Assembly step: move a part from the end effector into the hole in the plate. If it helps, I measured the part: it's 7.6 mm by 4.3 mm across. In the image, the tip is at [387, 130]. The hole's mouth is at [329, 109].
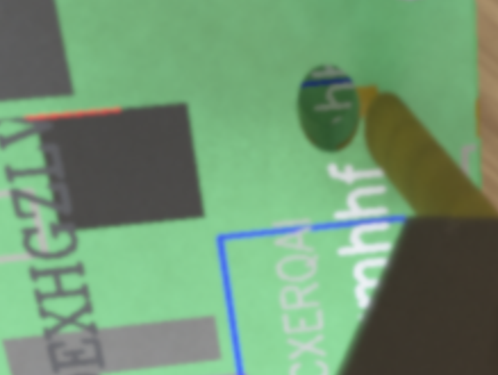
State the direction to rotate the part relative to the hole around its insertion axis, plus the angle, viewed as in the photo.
clockwise, 3.9°

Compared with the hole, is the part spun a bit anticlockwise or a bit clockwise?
anticlockwise

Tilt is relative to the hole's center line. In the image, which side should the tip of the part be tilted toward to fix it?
Right

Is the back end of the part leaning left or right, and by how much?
Right, 14.9°

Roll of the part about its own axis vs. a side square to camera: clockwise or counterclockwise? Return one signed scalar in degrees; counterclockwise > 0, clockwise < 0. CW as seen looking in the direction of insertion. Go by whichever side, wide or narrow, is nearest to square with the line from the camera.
-26.5
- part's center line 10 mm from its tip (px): [433, 185]
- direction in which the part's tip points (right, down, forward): [-0.47, -0.53, 0.71]
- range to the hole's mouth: 14.3 cm
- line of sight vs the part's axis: 34.5°
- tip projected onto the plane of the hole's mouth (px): [381, 102]
